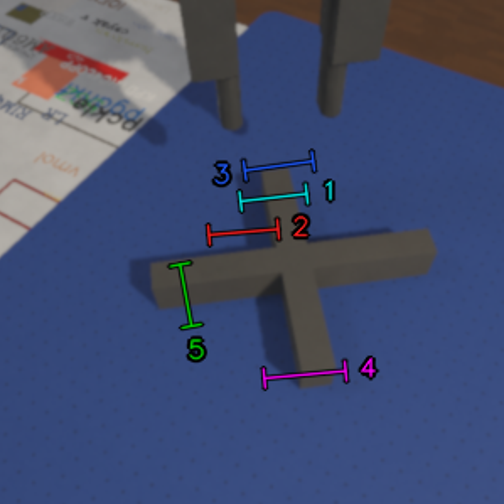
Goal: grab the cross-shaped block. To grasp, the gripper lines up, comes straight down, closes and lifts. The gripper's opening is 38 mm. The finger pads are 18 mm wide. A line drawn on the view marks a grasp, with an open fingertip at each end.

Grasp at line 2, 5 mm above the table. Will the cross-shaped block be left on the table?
Yes.
